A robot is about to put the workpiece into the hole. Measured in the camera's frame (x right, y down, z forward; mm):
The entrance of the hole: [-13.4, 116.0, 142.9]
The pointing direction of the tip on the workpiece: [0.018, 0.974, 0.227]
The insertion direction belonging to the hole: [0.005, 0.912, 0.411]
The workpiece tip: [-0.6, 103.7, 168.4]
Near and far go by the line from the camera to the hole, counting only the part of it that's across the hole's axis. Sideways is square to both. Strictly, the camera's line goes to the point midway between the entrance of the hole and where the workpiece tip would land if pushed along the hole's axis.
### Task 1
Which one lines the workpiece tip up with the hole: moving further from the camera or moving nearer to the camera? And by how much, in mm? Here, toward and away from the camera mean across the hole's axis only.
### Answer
27.2 mm nearer

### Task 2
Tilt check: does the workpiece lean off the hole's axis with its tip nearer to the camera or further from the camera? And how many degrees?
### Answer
11° nearer

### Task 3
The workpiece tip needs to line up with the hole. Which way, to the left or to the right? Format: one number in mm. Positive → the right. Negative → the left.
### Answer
-15.1
